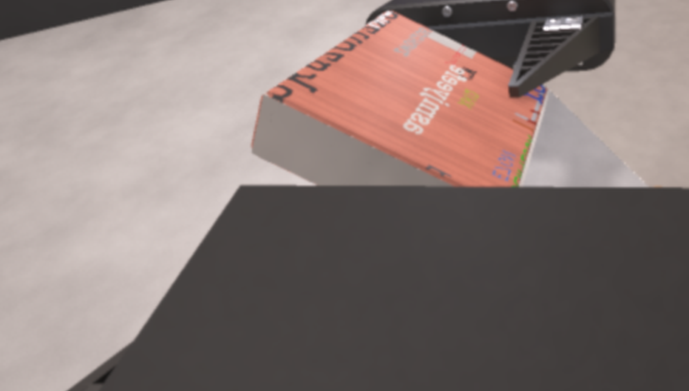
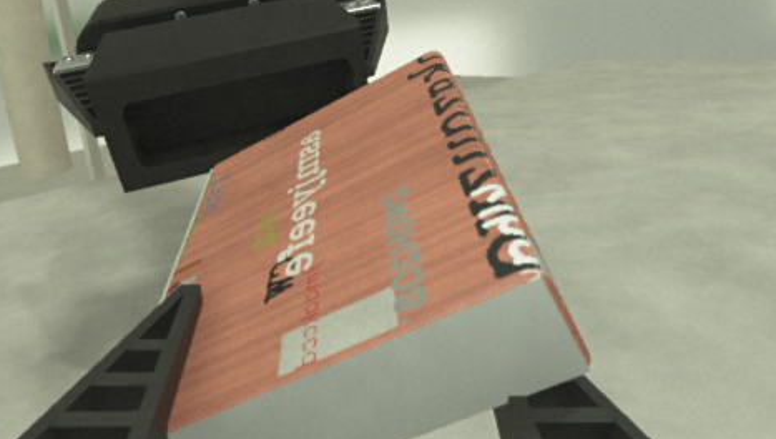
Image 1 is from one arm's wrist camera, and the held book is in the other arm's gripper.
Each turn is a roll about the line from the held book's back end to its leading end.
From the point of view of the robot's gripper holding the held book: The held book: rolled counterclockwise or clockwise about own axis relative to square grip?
Counterclockwise
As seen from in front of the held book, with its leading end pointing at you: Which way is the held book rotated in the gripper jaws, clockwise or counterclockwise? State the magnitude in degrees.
Clockwise, 30°
